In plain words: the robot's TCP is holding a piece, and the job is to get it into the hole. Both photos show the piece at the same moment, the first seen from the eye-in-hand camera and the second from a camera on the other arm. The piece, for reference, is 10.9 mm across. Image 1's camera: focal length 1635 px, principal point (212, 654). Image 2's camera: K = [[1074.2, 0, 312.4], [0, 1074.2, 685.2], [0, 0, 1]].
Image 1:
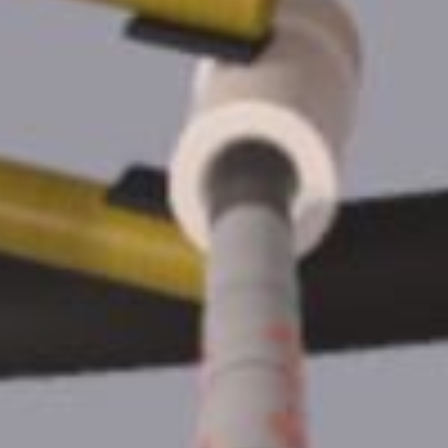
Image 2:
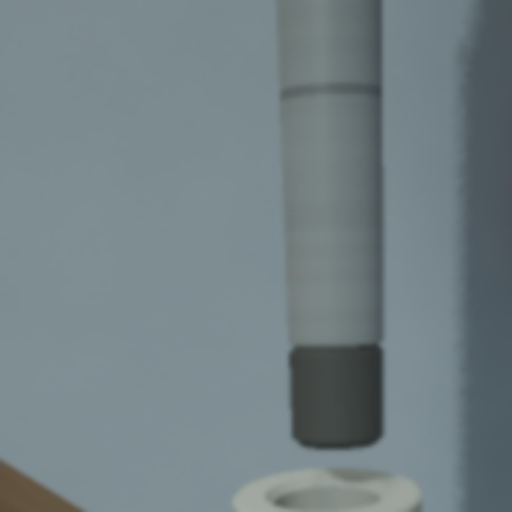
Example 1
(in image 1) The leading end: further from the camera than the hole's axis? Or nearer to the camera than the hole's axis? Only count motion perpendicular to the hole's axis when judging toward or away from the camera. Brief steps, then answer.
Image 1: leading end at (250, 214), hole at (253, 188)
Image 2: leading end at (338, 443), hole at (327, 492)
Let g be the gap along the axis, d the offset away from image 1's camera, and s the offset to the right in image 1
s ≈ 0.5 mm
In image 1 it looks 3.2 mm out along the axis: 0.32 g + 0.95 d = 3.2
In image 2 it looks 5.6 mm out along the axis: 0.96 g - 0.02 d + 0.28 s = 5.6
Solving: g = 5.7 mm, d = 1.4 mm
Final answer: further
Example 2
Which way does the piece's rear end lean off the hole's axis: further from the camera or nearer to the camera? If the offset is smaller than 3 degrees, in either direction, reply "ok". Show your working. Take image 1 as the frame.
If it were straight, the piece would be seen about 19° from end-on
It's seen about 20° from end-on
Its rear end leans 20 - 19 = 1° further from the camera, so its leading end points nearer to the camera
Final answer: ok
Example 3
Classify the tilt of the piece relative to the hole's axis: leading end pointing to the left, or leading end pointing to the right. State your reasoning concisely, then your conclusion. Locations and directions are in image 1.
Leading end at (250, 214)
50 mm back along its center line: (252, 382)
If it were straight, that would be at (212, 370)
The difference has a component of 42.1 px to the right
At about 9.39 px/mm, that's 42.1 / 9.39 = 4.5 mm
Its rear end leans asin(4.5 / 50) = 5° that way, so its leading end points to the left
Final answer: left
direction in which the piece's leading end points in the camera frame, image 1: [0.01, -0.58, 0.82]
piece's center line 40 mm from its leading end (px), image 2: (330, 53)
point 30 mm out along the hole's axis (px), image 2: (316, 220)
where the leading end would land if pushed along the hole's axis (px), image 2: (339, 491)
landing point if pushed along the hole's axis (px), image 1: (253, 200)
